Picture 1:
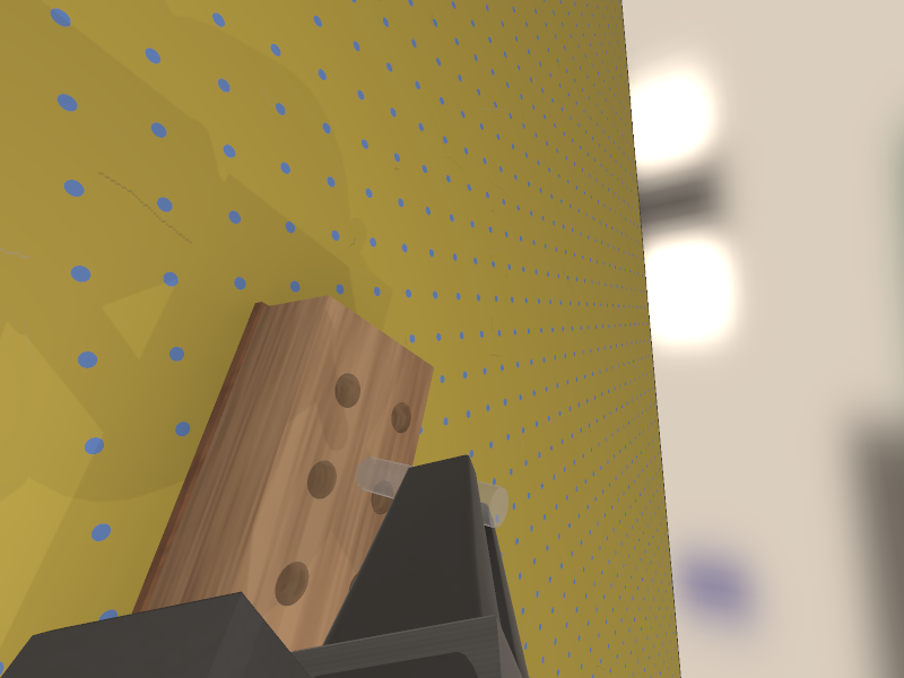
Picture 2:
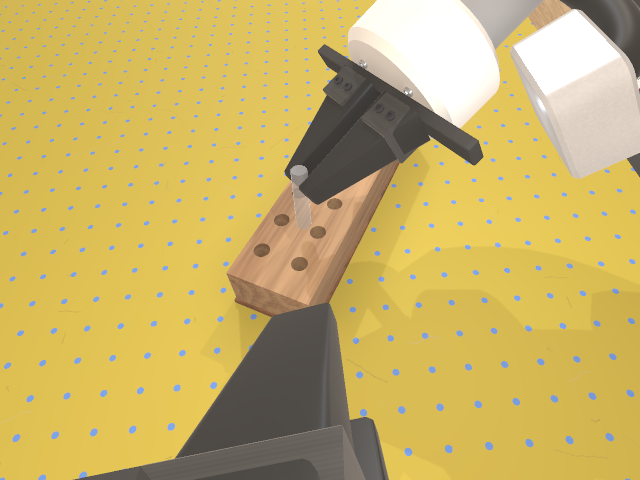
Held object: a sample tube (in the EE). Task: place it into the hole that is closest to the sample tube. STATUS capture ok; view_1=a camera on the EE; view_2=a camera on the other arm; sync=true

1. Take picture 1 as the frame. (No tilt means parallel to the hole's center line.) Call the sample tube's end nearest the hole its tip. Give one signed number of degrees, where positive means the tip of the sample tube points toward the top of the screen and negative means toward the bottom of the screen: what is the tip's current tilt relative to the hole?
6
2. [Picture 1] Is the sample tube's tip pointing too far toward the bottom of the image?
No
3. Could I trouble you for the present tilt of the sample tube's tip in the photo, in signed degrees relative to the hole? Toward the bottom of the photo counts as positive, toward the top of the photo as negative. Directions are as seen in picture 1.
-6°
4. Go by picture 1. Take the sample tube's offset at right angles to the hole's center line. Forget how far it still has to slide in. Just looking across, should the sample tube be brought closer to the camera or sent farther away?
closer
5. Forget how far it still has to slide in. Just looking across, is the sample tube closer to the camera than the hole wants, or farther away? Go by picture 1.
farther away
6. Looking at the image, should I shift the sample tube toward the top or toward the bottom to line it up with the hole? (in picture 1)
Shift it toward the bottom of the image.
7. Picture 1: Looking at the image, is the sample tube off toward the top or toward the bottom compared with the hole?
It's off toward the top of the image.
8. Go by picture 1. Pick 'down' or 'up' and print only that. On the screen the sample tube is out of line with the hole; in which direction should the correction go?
down
